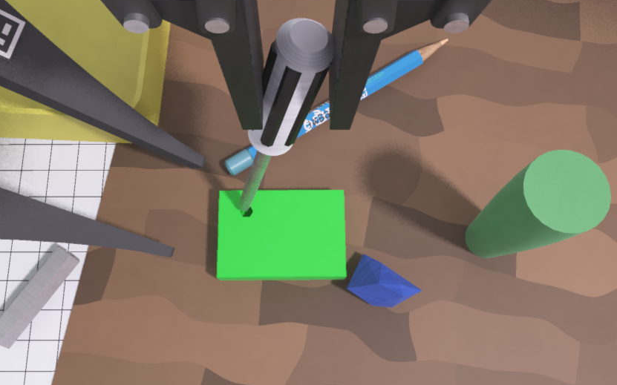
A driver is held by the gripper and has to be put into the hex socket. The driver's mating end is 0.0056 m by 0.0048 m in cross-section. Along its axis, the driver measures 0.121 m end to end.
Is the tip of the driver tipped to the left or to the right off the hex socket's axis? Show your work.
Tip at [244, 205]
50 mm back along its center line: [262, 156]
If it were straight, that would be at [231, 172]
The difference has a component of 30.3 px to the right
At about 2.76 px/mm, that's 30.3 / 2.76 = 11.0 mm
Its rear end leans asin(11.0 / 50) = 13° that way, so its tip points to the left
Answer: left
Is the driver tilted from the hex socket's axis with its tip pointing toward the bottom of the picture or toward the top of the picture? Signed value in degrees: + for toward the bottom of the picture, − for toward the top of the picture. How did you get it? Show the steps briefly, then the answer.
Tip at [244, 205]
50 mm back along its center line: [262, 156]
If it were straight, that would be at [231, 172]
The difference has a component of 17.0 px toward the top of the picture
At about 2.62 px/mm, that's 17.0 / 2.62 = 6.5 mm
Its rear end leans asin(6.5 / 50) = 7° that way, so its tip points toward the bottom of the picture
Answer: 7
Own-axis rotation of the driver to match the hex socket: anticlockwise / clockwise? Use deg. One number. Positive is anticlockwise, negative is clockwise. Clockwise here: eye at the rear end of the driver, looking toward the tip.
0
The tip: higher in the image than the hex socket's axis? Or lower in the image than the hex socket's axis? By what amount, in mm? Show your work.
Tip at [244, 205], hex socket at [246, 211]
Gap along the axis ≈ 3.0 mm
Pushed straight in, it lands at [244, 207]
Its miss has a component of 3.7 px toward the top of the picture
Scale that way ≈ 2.16 px/mm
Offset = 3.7 / 2.16 = 1.7 mm
Answer: higher, 1.7 mm
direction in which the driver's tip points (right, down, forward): [-0.22, 0.38, 0.90]
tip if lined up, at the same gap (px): [245, 209]
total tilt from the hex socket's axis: 15°
